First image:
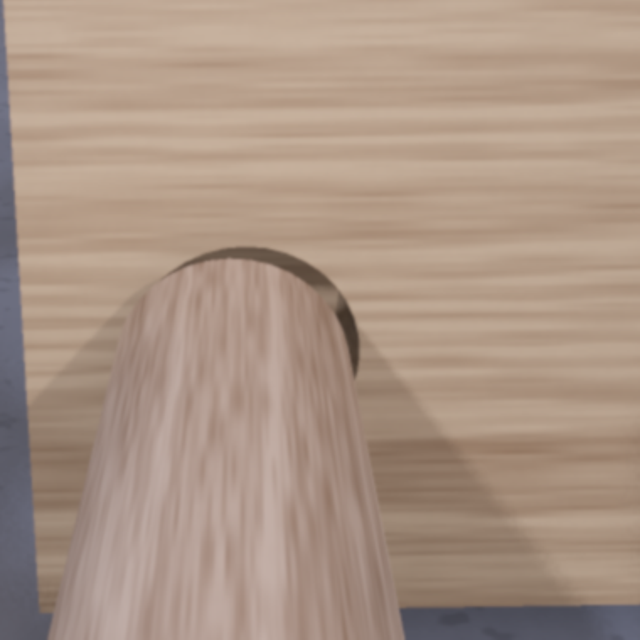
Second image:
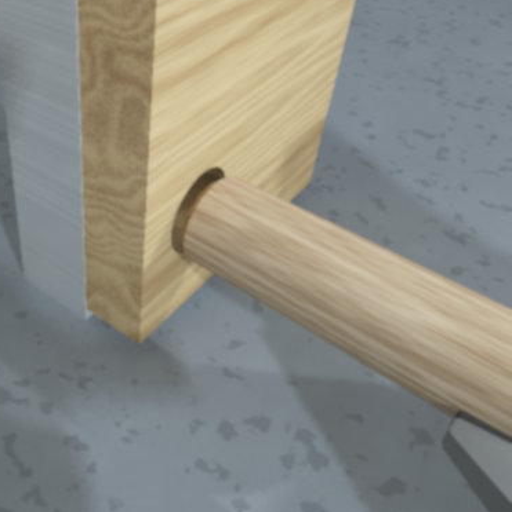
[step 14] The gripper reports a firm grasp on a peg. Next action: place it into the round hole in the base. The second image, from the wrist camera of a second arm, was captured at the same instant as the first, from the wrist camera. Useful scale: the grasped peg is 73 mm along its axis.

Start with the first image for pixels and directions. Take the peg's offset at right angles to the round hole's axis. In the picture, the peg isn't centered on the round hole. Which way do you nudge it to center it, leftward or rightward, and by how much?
Rightward, 1.1 mm

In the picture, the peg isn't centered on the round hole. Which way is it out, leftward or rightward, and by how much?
Leftward, 1.1 mm

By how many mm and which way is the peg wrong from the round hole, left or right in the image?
1.1 mm left

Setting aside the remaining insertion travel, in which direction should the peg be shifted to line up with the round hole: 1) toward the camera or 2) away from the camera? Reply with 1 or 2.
2

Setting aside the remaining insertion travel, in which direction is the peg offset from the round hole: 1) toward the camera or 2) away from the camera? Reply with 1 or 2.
1

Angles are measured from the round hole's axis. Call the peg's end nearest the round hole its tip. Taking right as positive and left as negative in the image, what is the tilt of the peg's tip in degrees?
3°
